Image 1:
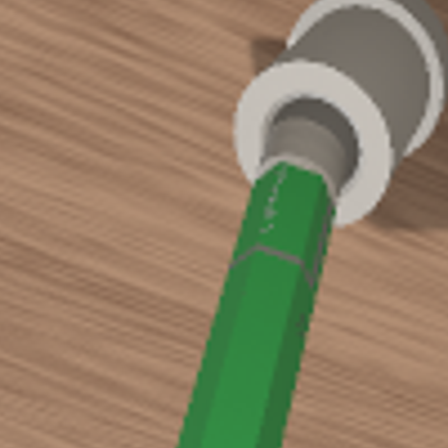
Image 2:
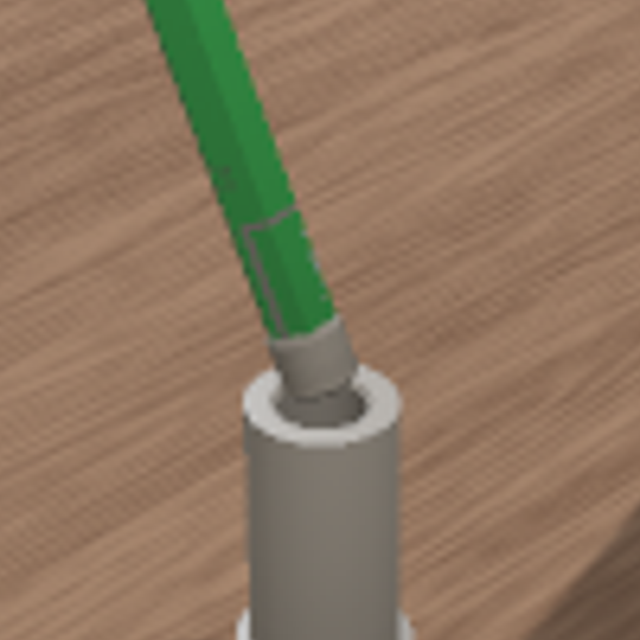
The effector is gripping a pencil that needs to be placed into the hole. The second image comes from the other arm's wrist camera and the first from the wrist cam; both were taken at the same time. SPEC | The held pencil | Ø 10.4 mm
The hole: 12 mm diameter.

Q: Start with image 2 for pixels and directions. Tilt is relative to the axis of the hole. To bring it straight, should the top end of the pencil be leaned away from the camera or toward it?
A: Lean it 8.8 degrees toward the camera.

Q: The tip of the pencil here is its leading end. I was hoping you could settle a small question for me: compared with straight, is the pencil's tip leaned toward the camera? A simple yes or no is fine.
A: Yes

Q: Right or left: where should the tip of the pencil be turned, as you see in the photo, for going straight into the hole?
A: left
